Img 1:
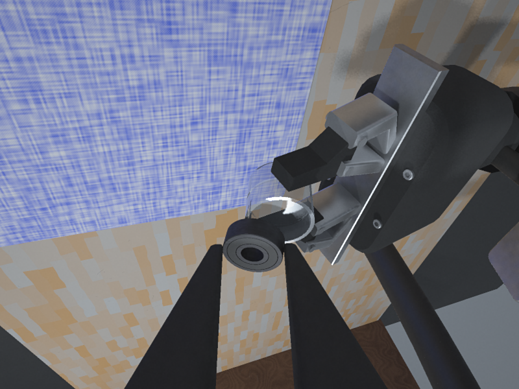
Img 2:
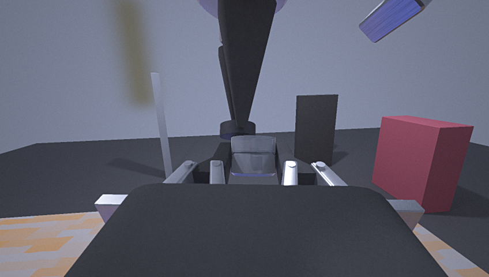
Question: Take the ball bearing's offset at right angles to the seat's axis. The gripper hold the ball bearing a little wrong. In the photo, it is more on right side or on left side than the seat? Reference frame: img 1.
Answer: Left side
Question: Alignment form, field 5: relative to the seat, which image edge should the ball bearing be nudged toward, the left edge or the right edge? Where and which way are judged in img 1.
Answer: Right edge
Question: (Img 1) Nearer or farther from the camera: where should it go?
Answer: nearer
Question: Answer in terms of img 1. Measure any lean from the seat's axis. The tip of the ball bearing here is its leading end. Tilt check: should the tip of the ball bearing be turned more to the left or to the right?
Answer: left
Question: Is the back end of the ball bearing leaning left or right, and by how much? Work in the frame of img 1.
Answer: Left, 6°
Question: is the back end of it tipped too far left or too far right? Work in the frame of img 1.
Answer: left
